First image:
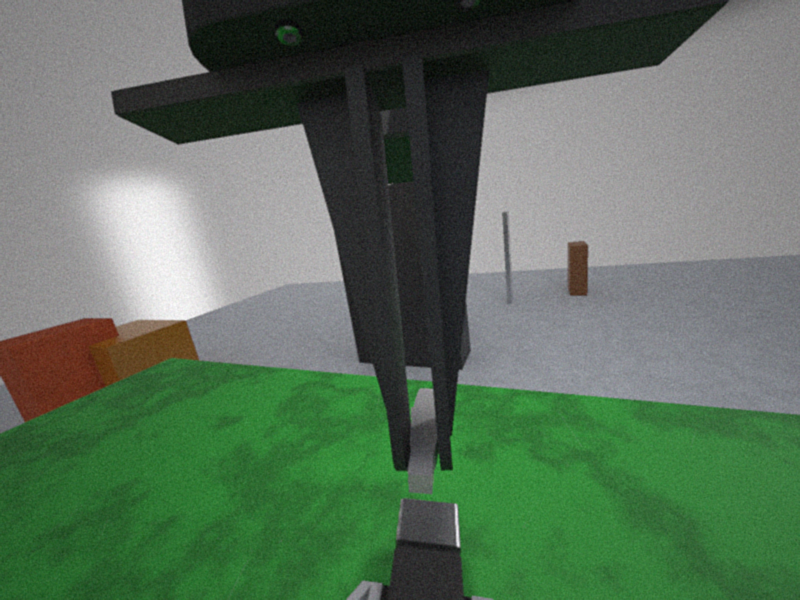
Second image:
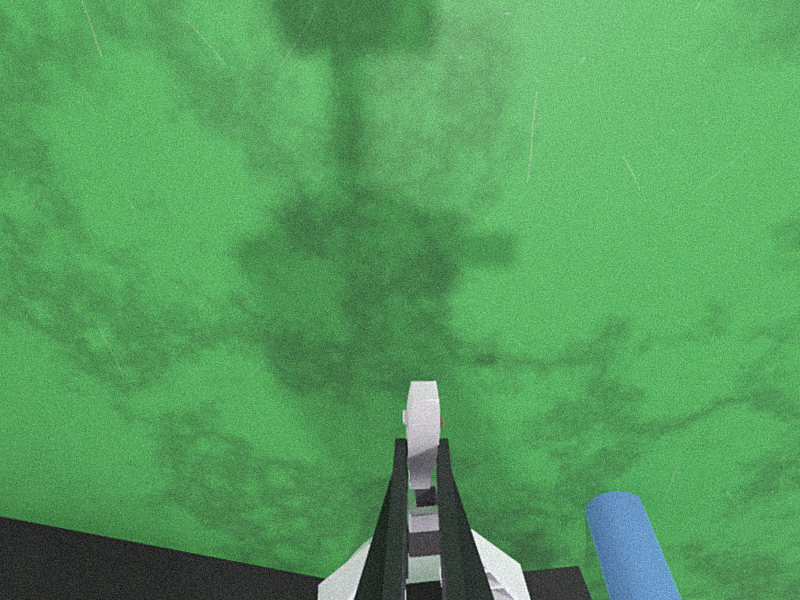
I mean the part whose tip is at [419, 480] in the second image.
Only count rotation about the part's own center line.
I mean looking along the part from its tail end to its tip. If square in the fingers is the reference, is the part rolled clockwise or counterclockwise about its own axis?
Counterclockwise
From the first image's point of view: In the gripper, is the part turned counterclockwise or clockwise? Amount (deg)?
Clockwise, 4°
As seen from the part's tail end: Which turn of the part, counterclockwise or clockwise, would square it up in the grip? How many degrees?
Clockwise, 4°
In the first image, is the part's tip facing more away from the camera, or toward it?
Toward
